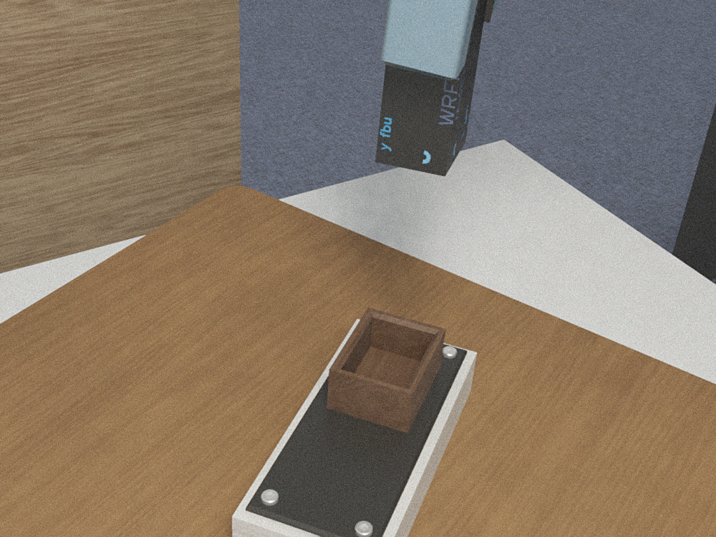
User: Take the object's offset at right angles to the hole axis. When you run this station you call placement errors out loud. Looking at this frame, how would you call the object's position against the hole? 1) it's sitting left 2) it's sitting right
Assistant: 2

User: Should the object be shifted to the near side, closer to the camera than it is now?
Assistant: Yes

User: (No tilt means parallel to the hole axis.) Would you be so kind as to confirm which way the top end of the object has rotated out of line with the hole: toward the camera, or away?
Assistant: Away

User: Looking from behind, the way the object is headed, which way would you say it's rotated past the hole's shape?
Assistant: Counterclockwise.

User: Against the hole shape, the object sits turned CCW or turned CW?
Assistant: CCW
